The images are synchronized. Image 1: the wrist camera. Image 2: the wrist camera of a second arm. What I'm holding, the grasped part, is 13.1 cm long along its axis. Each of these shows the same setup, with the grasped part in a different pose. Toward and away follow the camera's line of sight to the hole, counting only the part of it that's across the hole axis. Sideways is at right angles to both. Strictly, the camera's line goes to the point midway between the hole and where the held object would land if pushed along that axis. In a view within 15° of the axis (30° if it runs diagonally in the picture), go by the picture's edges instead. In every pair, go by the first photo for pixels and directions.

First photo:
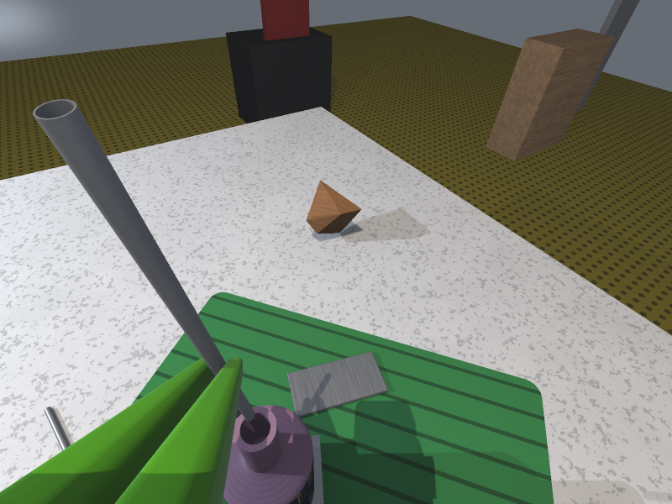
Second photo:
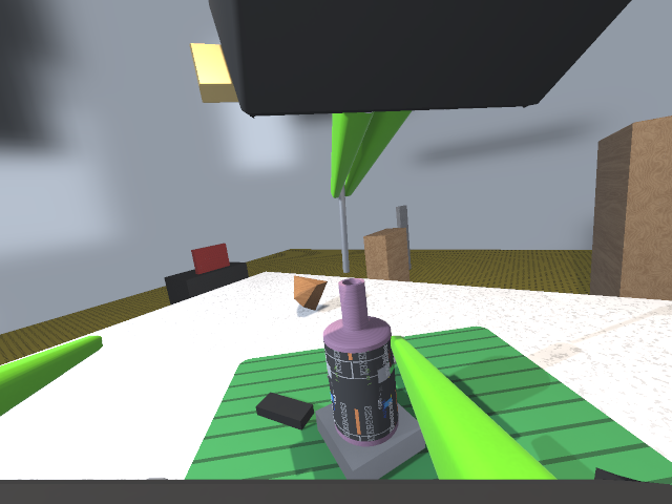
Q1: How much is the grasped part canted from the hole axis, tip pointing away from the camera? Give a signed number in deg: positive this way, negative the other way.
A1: 6

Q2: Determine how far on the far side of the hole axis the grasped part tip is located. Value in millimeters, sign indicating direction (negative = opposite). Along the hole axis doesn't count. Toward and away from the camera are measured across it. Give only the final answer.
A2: 3

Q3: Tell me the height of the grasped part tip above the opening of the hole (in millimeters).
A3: 7

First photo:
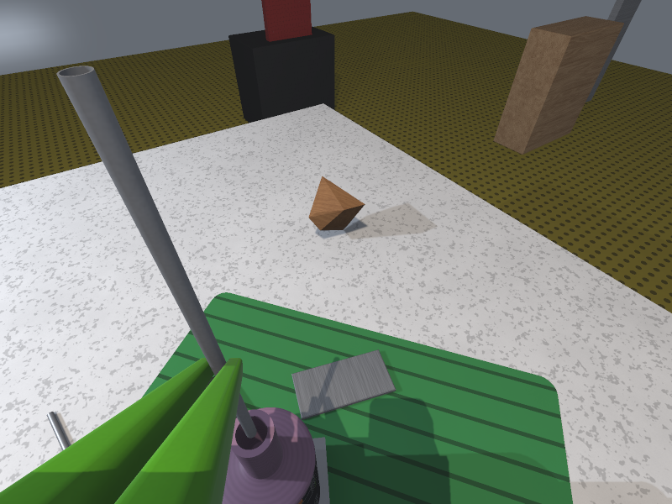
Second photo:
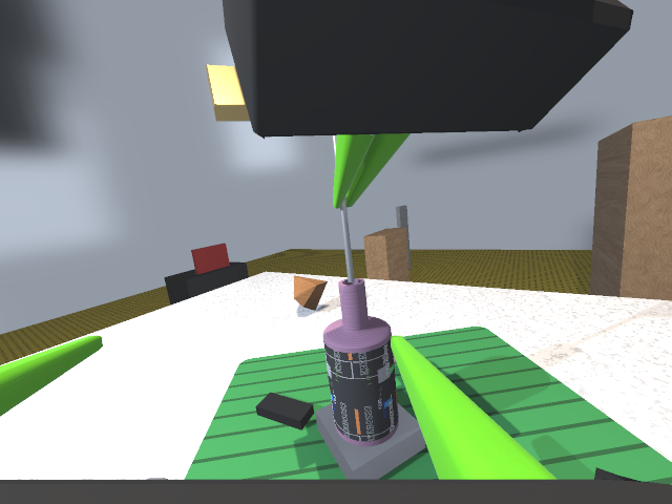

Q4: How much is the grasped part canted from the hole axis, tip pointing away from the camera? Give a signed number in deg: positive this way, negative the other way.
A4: 0

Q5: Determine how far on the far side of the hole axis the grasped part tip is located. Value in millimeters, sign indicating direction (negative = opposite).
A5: 0

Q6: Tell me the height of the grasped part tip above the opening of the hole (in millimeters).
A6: 0

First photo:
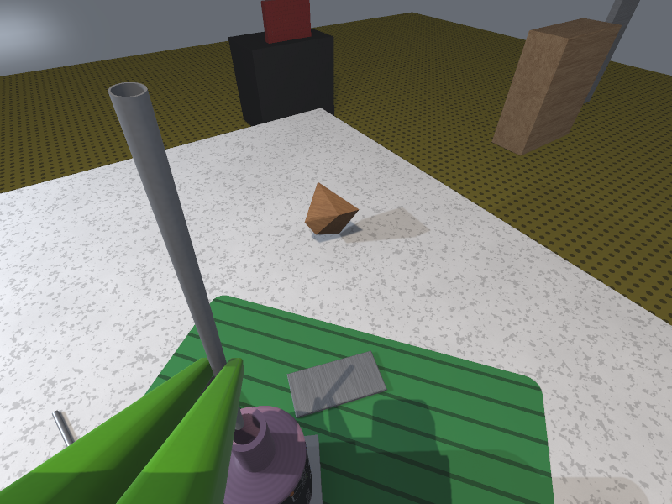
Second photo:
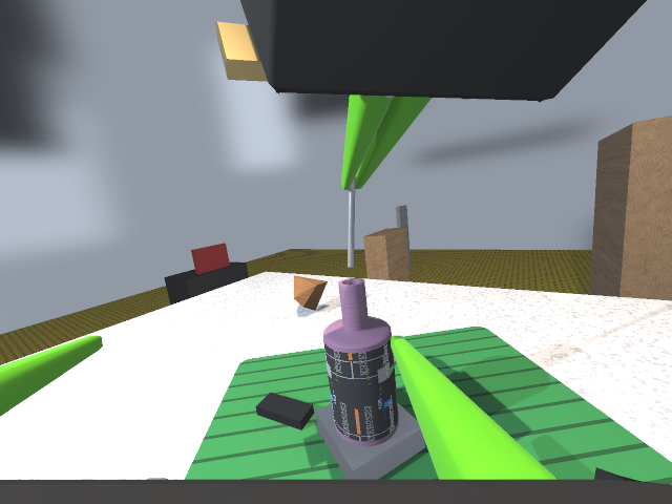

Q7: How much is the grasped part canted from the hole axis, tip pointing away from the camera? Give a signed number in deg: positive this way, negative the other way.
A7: 6

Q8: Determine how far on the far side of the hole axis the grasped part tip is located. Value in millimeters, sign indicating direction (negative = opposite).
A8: -1

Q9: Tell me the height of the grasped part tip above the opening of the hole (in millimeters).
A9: 11

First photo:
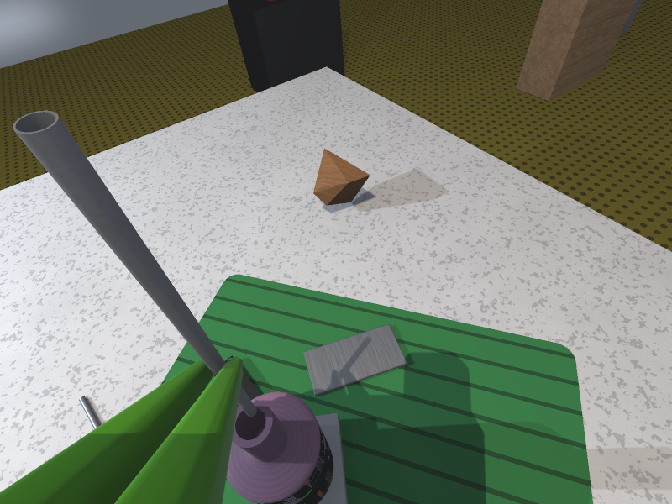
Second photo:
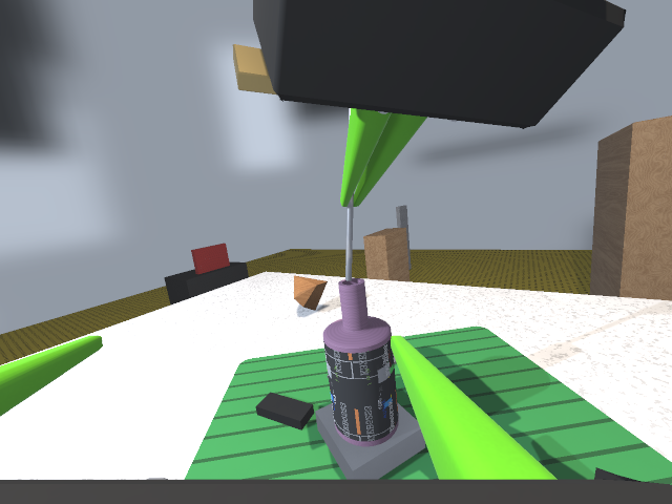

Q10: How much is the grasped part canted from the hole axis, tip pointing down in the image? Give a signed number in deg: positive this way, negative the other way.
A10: -3

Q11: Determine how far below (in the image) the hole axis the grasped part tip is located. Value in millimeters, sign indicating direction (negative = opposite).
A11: -4

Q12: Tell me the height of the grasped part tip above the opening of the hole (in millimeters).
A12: 0
